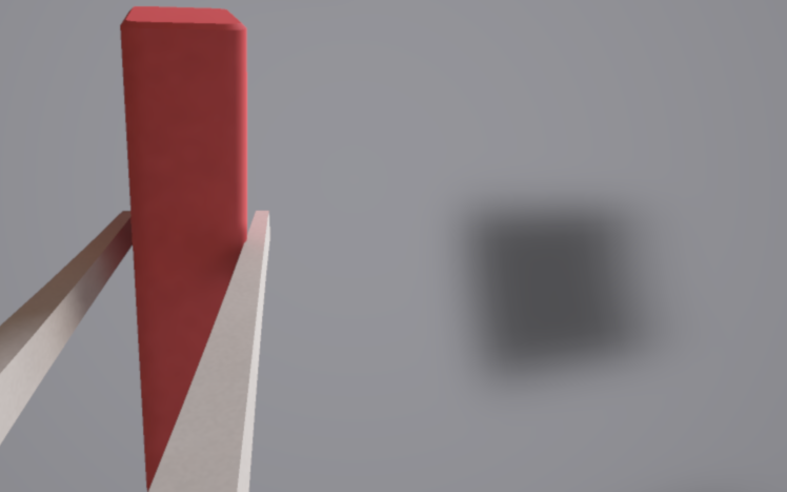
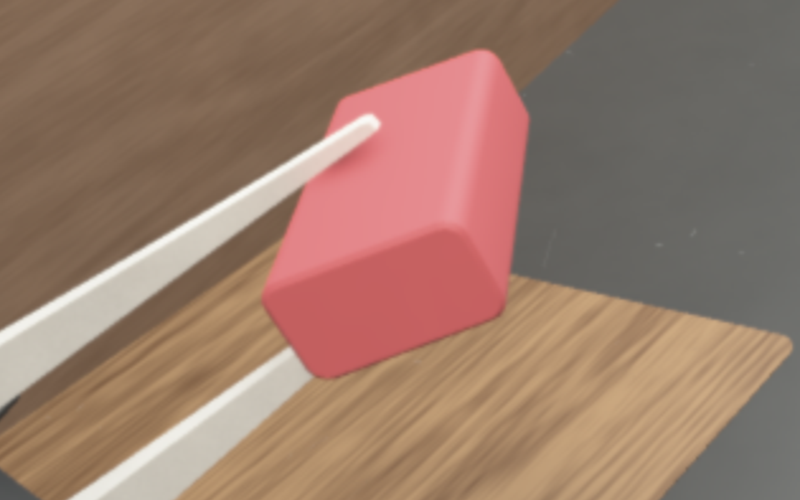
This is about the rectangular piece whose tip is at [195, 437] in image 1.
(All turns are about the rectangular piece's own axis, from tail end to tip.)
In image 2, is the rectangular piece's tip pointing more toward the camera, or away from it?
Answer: Toward
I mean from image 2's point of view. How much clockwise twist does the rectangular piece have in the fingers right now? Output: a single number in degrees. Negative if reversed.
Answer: 15
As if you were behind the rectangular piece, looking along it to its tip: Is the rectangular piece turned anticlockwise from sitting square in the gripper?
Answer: Yes
